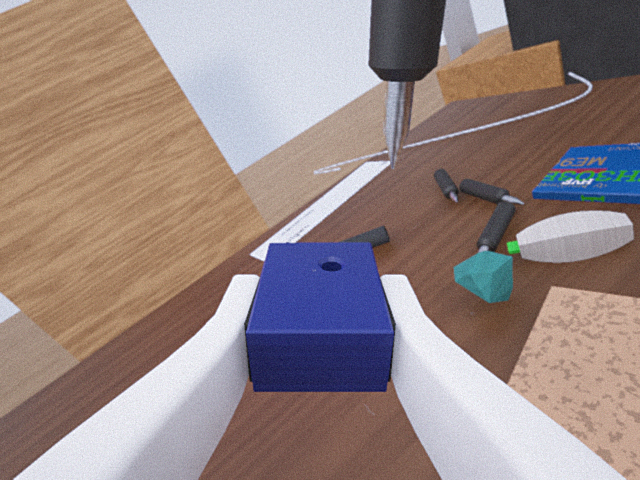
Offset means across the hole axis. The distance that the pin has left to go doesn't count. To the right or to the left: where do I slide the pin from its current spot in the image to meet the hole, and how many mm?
To the left, 11.2 mm
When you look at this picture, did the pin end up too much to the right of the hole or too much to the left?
right
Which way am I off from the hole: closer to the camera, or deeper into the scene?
Closer to the camera.
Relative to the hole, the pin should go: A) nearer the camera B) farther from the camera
B
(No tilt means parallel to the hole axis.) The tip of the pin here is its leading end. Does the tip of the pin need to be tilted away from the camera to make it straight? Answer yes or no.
no
